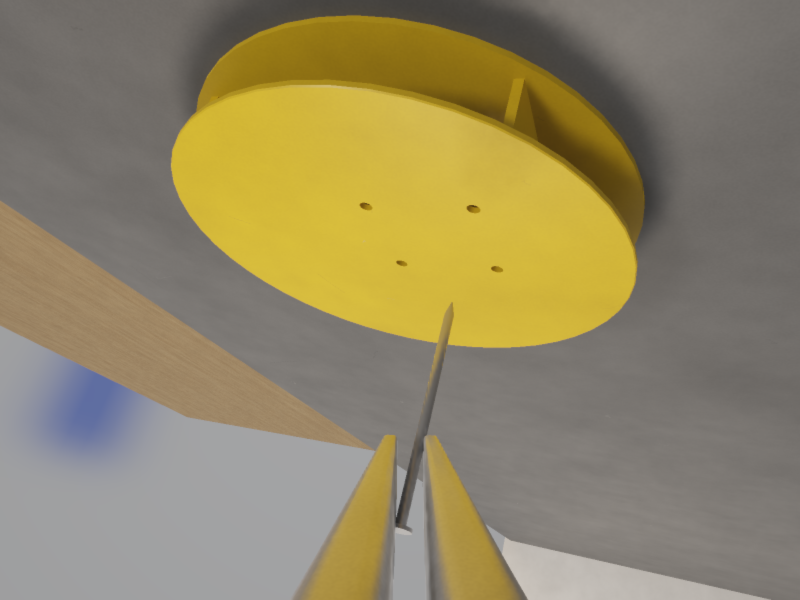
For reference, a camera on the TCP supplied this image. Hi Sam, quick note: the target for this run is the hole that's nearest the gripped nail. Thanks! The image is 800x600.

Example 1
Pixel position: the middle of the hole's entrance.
(473, 209)

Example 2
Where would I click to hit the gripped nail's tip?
(452, 302)

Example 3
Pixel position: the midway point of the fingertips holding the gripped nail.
(410, 462)

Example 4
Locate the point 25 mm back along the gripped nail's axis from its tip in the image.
(434, 377)

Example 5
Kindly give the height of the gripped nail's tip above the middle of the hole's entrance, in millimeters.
29.2

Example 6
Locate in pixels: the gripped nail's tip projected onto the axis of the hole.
(452, 293)

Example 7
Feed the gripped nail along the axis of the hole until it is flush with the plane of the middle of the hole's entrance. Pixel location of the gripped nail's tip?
(472, 220)

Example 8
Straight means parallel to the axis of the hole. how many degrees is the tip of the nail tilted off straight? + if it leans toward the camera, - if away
-8°

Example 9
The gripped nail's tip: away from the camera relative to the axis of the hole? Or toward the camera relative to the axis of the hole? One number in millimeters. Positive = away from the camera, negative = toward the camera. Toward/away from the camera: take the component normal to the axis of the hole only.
6.6

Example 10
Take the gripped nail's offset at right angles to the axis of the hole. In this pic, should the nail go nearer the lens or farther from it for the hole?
Nearer
